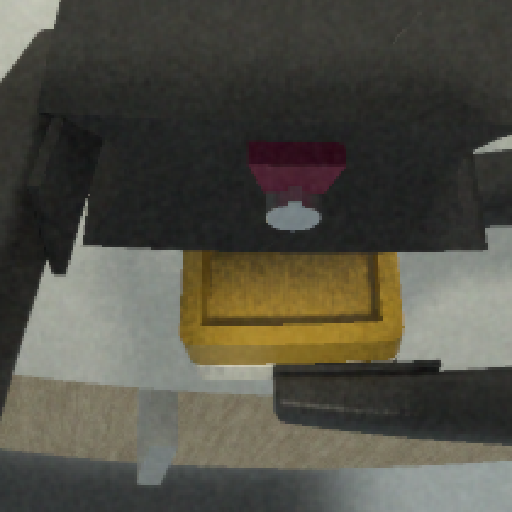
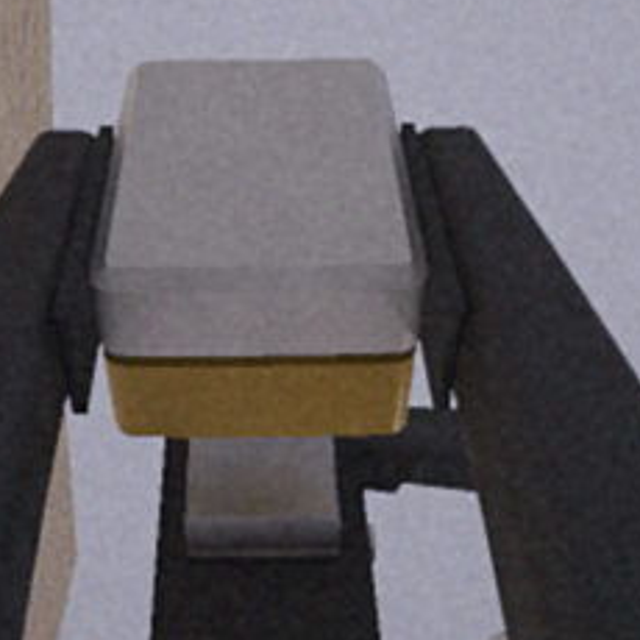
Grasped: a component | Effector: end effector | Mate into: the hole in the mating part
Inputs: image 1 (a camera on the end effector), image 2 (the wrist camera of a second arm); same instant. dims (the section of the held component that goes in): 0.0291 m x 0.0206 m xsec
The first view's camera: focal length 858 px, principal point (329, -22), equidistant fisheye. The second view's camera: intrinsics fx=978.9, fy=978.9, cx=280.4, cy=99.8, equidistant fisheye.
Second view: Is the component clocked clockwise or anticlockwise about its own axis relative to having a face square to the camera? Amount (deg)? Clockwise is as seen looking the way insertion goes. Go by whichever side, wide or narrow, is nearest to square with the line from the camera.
0 deg
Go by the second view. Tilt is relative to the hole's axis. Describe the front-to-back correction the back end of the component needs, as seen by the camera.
Leaning away from the camera
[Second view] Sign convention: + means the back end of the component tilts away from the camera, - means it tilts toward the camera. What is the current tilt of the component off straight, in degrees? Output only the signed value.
-5
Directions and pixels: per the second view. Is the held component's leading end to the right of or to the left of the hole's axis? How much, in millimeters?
0 mm
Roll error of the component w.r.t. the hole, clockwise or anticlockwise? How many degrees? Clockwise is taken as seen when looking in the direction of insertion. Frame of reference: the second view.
0 deg
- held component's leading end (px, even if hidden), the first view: (283, 195)
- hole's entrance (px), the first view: (289, 264)
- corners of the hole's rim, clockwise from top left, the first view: (204, 208), (373, 203), (382, 321), (200, 326)
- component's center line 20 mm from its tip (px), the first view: (289, 127)
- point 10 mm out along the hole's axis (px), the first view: (287, 241)
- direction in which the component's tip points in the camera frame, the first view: [-0.09, 0.68, 0.73]
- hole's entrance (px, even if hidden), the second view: (259, 305)
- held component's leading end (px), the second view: (261, 439)
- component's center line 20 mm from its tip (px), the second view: (262, 522)
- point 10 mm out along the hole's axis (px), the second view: (259, 359)
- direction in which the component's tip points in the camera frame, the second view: [0.00, -0.88, -0.47]
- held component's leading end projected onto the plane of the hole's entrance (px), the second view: (259, 305)
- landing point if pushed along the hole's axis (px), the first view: (289, 264)
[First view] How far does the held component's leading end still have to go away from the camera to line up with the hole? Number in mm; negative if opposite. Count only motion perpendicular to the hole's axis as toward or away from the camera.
0
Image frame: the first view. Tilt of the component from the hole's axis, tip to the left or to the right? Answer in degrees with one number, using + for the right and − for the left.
-5
